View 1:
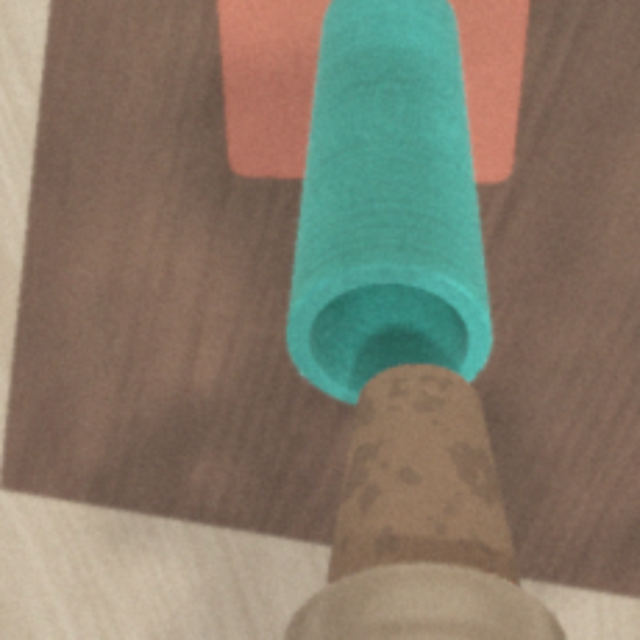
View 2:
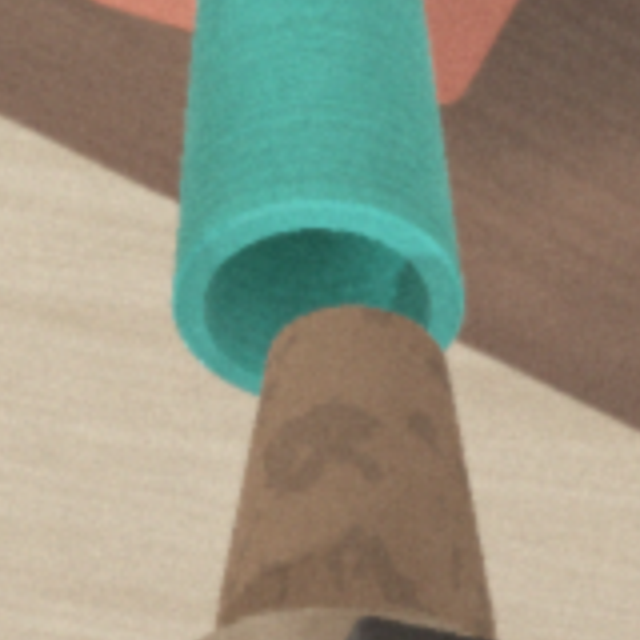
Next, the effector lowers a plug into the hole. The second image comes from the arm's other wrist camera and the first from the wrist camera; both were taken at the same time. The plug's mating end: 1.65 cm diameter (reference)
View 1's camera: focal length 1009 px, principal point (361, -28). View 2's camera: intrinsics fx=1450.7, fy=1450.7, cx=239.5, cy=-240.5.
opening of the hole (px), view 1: (388, 342)
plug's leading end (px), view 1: (418, 410)
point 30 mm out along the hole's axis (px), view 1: (388, 634)
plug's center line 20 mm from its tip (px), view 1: (423, 603)
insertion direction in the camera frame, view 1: [0.03, -0.47, 0.88]
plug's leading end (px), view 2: (357, 370)
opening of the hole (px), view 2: (317, 311)
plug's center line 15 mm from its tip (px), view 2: (355, 574)
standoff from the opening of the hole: 7 mm
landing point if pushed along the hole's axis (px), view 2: (352, 290)
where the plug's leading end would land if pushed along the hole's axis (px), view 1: (417, 353)
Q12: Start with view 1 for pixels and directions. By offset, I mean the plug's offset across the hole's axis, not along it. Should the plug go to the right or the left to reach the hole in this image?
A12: The left
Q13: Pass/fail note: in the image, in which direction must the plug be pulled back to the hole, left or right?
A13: Left
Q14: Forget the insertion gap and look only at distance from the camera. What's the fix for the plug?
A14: Move it toward the camera.
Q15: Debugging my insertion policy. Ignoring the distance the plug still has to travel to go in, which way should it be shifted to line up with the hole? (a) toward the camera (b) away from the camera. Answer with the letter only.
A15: a
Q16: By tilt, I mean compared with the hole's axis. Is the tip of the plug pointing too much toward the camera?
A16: No
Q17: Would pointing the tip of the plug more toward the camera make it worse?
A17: No
